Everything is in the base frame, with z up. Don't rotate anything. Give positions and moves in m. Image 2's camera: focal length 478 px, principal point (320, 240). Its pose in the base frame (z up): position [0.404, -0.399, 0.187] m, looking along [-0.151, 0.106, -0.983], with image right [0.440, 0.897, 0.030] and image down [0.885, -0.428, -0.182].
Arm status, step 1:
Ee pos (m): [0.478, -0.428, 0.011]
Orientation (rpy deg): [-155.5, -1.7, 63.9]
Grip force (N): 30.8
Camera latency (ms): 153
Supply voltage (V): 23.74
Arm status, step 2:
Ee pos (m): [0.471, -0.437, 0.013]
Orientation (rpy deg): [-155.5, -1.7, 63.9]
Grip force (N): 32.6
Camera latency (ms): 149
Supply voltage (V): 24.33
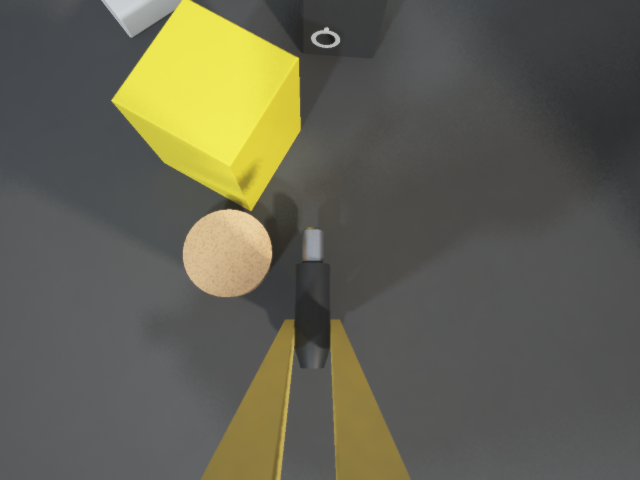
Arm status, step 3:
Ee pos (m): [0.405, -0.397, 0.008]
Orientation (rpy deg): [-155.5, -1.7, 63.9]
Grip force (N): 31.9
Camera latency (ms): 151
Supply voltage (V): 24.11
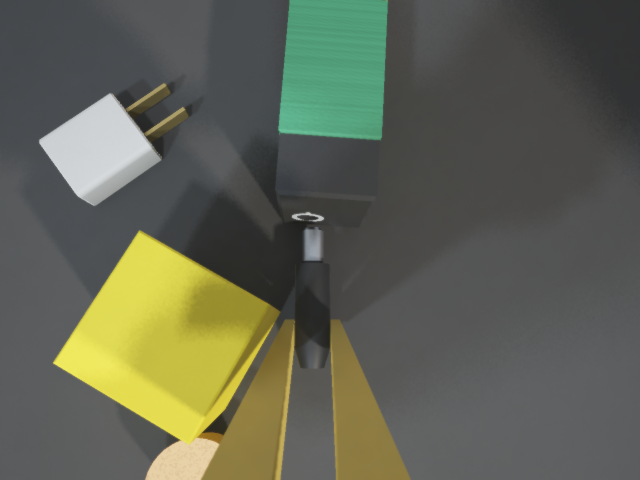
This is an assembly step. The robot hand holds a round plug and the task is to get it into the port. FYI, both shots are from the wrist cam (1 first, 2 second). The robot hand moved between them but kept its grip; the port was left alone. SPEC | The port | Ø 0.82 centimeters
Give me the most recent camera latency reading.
151 ms
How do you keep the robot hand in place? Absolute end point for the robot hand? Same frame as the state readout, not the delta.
[0.405, -0.397, 0.008]
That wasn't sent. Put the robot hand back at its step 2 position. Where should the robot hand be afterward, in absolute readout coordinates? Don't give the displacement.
[0.471, -0.437, 0.013]
